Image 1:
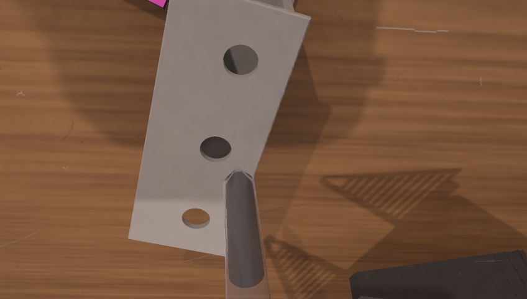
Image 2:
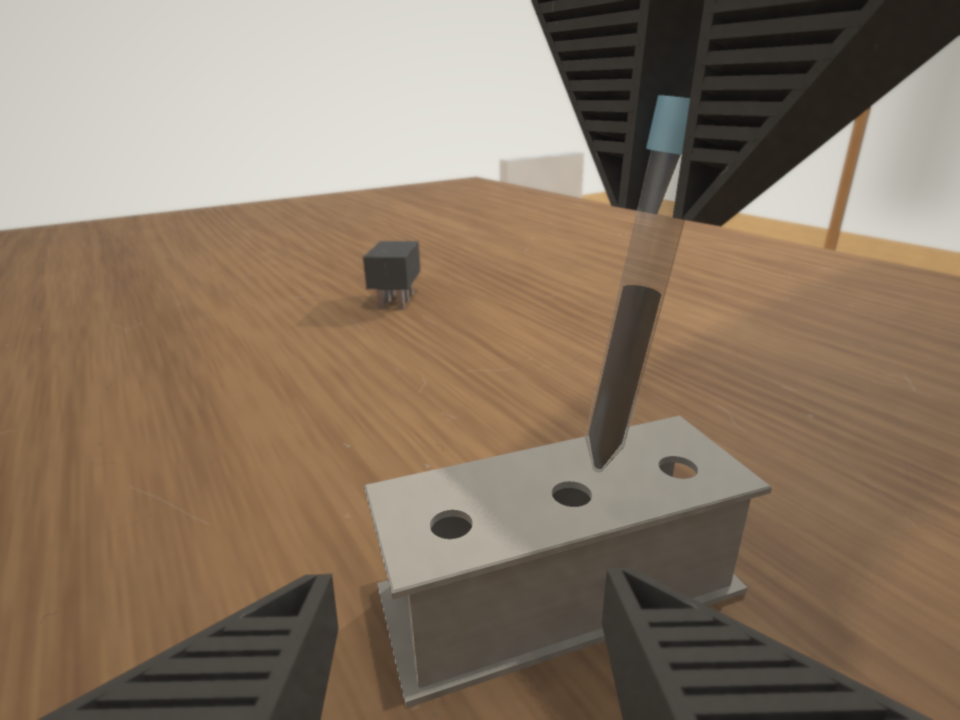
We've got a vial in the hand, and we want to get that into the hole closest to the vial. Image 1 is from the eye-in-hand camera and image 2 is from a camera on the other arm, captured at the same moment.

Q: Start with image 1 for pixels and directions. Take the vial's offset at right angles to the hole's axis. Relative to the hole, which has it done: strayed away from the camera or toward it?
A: toward

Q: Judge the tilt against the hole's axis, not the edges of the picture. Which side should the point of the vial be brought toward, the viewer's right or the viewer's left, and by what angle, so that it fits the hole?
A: The viewer's right, 3°

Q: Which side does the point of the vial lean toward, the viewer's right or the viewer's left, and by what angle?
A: The viewer's left, 3°

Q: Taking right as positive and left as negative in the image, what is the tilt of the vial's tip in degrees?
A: -3°

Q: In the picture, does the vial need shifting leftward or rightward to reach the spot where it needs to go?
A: It needs shifting leftward.

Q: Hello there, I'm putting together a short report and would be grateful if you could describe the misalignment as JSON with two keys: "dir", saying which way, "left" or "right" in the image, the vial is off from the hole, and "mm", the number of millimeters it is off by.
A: {"dir": "right", "mm": 6.9}

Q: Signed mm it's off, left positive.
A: -6.9 mm

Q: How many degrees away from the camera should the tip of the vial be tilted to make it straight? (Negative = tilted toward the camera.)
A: -7°
